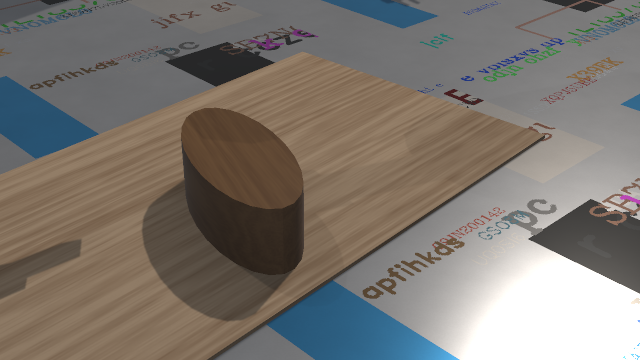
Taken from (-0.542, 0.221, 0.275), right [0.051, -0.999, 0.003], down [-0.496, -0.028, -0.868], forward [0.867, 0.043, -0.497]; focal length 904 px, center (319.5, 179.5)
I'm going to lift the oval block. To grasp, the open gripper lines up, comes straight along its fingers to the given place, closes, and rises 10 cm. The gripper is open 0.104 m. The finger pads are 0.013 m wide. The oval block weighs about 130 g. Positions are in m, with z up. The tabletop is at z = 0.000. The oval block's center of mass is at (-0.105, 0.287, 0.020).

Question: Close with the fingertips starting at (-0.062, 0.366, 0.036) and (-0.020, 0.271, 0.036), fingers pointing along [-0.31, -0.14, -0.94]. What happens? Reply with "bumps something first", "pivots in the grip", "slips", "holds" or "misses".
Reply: misses
